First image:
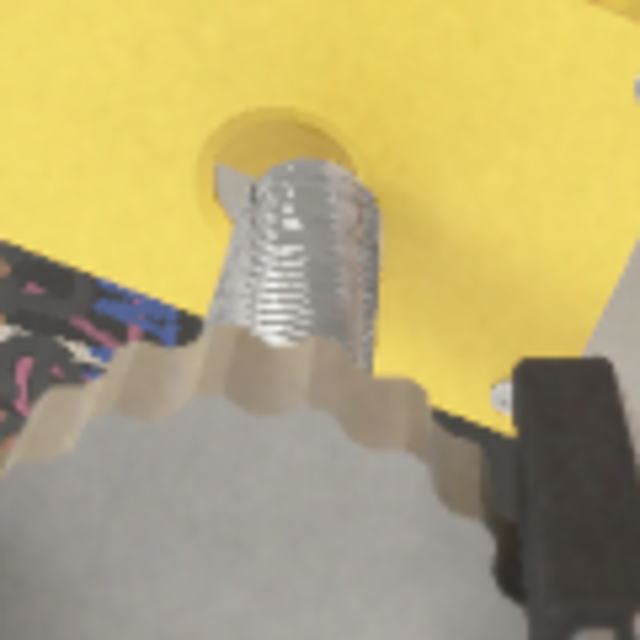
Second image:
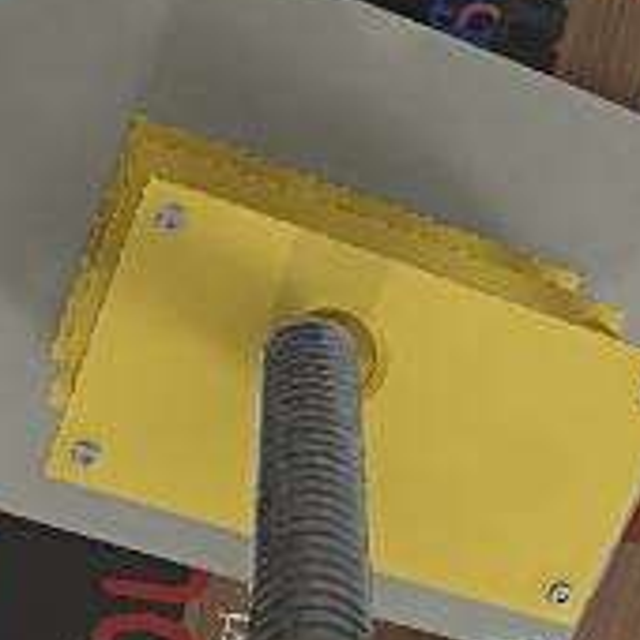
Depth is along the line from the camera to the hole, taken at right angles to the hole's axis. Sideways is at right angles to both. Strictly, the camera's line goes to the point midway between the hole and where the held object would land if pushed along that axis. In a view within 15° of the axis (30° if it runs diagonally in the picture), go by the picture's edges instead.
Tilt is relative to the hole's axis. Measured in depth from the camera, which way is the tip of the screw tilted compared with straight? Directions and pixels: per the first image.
Away from the camera

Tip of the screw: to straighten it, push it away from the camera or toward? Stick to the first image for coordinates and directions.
Toward

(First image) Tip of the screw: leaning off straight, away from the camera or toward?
Away

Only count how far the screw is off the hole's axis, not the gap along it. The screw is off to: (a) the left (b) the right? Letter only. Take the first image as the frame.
b

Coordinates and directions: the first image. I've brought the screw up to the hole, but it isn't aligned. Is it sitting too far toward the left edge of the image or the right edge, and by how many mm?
The right edge, 4 mm

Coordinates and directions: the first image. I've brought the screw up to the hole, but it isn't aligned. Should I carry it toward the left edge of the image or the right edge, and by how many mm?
The left edge, 4 mm

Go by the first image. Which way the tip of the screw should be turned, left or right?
It should be turned to the right.
